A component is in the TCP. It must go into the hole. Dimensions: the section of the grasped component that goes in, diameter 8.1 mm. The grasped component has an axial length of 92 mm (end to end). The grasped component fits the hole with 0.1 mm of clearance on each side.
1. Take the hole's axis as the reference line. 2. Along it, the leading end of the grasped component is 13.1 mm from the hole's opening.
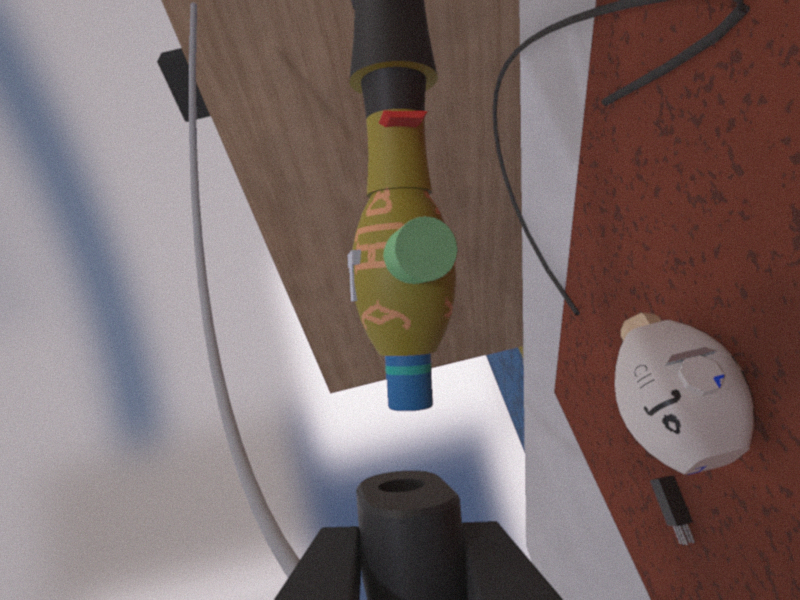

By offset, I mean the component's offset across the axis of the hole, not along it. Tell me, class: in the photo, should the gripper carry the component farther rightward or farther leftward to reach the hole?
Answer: It should carry it farther leftward.

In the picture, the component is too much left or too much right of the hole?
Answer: Too much right

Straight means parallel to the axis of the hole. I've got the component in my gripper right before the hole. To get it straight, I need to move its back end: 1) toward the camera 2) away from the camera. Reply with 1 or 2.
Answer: 2

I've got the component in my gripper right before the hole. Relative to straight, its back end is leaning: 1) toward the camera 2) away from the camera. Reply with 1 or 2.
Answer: 1

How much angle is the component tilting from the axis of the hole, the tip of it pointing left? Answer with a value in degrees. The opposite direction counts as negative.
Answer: 1
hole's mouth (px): (401, 485)
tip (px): (410, 407)
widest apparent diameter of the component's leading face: 43 px
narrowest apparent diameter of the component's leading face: 9 px
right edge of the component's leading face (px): (432, 405)
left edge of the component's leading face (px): (388, 408)
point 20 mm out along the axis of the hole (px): (392, 369)
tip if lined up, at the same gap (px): (395, 408)
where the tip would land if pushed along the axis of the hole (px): (416, 483)
